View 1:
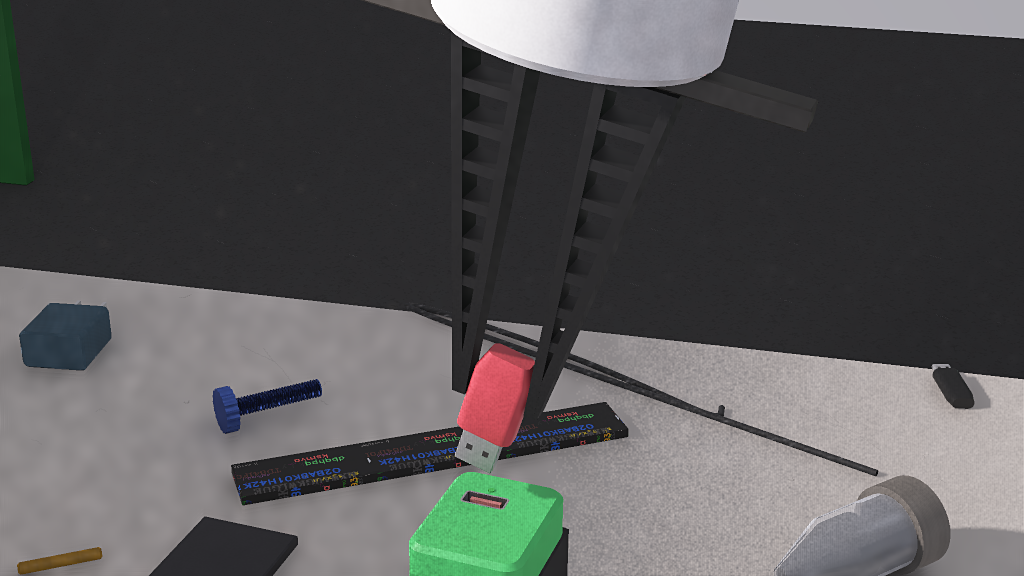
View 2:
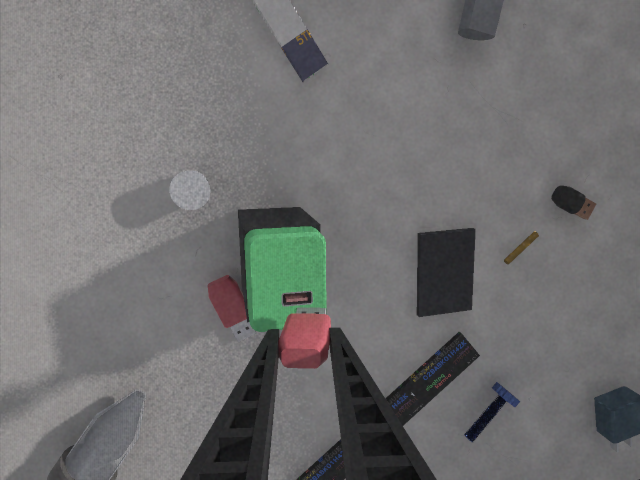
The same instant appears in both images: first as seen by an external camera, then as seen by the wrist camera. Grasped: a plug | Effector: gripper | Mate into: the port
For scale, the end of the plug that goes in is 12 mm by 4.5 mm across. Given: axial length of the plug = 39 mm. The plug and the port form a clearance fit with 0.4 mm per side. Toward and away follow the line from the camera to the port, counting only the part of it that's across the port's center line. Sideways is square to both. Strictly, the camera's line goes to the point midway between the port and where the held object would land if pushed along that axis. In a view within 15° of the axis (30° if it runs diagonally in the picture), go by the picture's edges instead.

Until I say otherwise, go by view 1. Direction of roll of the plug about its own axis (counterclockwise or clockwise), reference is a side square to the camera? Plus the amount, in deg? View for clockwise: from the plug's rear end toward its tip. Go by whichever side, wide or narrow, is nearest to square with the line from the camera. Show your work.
Across its tip, its midline runs from x=456, y=452 to x=492, y=470
Square to the camera, that would run from x=455, y=454 to x=493, y=468
So it's rolled about 11° clockwise
Final answer: Clockwise, 11°

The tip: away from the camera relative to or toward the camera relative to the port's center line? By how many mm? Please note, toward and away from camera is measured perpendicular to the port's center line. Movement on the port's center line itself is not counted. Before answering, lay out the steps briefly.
View 1: tip at x=474, y=461, port at x=484, y=500
View 2: tip at x=311, y=312, port at x=297, y=298
Let g be the gap along the axis, d the offset away from view 1's camera, and s the offset to the right in view 1
s ≈ -3.0 mm
In view 1 it looks 11.3 mm out along the axis: 0.84 g + 0.55 d = 11.3
In view 2 it looks 7.8 mm out along the axis: 0.39 g + 0.92 d - 0.02 s = 7.8
Solving: g = 11.0 mm, d = 3.8 mm
Final answer: Away, 3.8 mm

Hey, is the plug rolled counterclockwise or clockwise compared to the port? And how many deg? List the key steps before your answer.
Across its tip, its midline runs from x=456, y=452 to x=492, y=470
Matched to the port, that would run from x=456, y=452 to x=492, y=470
So it's rolled about 0°
Final answer: 0°

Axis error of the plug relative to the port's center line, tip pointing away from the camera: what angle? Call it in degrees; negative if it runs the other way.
6
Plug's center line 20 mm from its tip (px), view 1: x=493, y=408
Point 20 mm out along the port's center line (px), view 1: x=485, y=442
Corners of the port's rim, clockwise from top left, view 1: x=468, y=491, x=507, y=499, x=501, y=509, x=461, y=500
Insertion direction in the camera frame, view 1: [-0.01, 0.91, 0.42]
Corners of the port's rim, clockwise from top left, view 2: x=282, y=294, x=311, y=291, x=311, y=302, x=283, y=305
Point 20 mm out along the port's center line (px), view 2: x=305, y=316
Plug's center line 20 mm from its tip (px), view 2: x=306, y=333
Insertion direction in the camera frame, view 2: [-0.22, -0.22, 0.95]
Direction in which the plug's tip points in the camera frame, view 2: [0.07, -0.24, 0.97]
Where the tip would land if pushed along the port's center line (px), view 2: x=306, y=302
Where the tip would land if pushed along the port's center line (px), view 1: x=474, y=493

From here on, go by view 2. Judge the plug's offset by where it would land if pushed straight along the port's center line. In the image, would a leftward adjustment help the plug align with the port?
Yes
